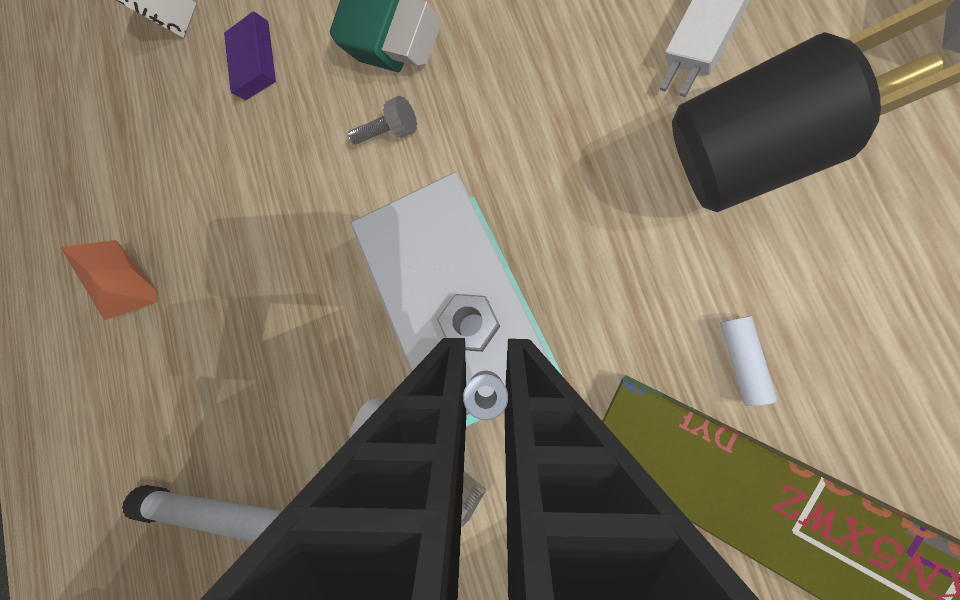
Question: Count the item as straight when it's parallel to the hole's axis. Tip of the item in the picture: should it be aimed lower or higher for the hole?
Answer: lower
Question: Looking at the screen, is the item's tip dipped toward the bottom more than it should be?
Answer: No
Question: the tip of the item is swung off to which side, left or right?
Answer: left
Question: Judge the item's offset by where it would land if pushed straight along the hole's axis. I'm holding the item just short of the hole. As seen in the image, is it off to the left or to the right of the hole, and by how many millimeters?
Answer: To the right, 5.6 mm
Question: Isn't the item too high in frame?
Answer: No
